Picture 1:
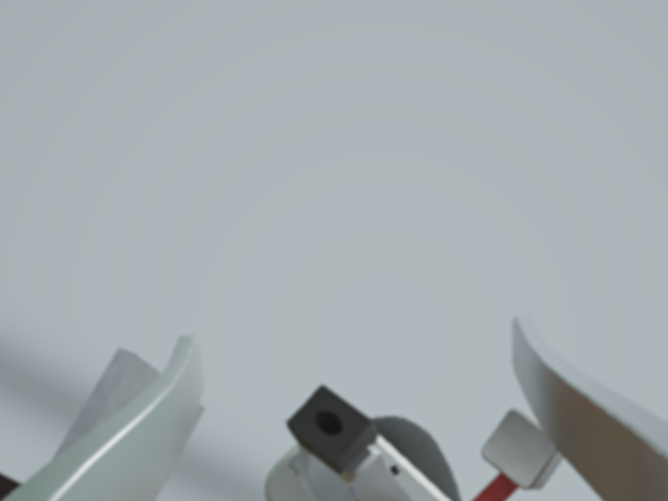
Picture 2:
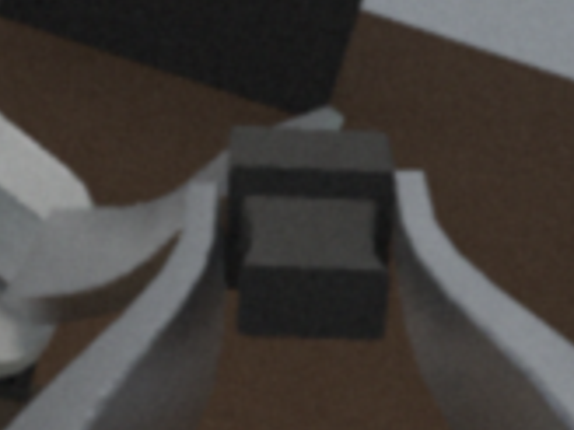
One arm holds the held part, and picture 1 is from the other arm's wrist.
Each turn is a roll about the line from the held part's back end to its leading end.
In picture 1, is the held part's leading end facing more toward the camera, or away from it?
Toward
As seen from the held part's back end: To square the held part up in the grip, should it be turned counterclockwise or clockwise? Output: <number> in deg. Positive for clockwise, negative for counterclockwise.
-6
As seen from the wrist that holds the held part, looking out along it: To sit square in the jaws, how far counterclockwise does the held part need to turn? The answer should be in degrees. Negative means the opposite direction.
6
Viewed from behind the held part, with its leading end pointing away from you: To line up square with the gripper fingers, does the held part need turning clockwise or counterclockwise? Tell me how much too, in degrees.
Counterclockwise, 6°
